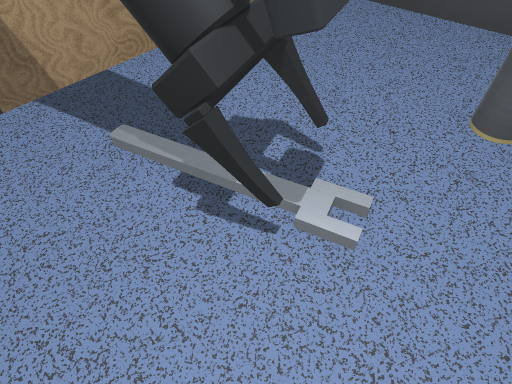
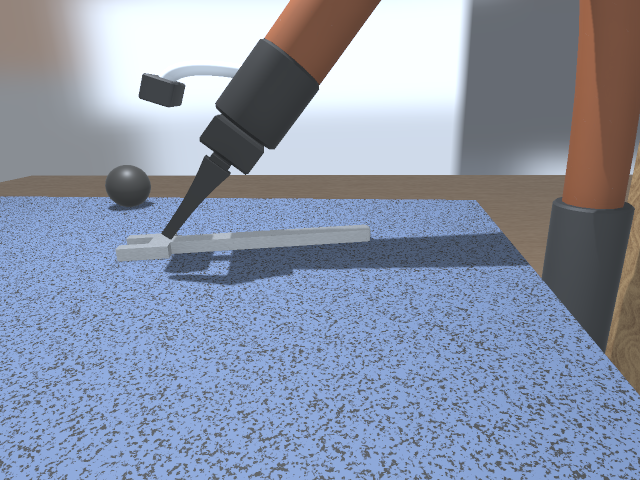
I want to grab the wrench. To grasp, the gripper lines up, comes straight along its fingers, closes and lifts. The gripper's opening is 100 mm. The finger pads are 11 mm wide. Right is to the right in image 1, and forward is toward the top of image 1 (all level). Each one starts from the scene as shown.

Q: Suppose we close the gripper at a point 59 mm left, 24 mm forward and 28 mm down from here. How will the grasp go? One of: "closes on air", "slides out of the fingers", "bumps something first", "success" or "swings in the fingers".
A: success

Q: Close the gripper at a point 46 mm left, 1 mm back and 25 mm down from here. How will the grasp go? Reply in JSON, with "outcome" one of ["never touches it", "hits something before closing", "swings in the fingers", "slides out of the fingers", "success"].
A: {"outcome": "success"}

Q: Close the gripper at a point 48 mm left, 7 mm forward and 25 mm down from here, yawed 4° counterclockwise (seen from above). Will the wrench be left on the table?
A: No
